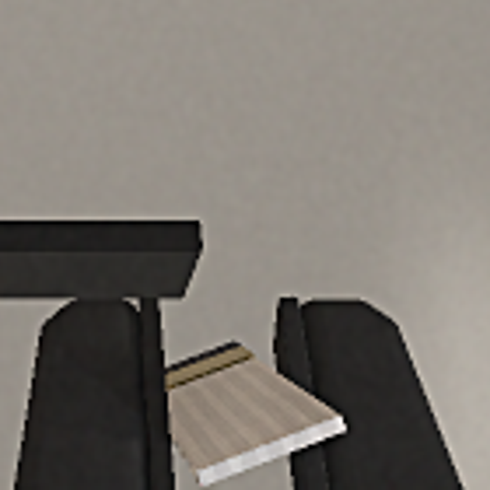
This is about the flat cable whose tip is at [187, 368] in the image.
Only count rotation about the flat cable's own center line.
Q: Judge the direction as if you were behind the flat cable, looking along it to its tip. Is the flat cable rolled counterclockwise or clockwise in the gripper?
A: Counterclockwise
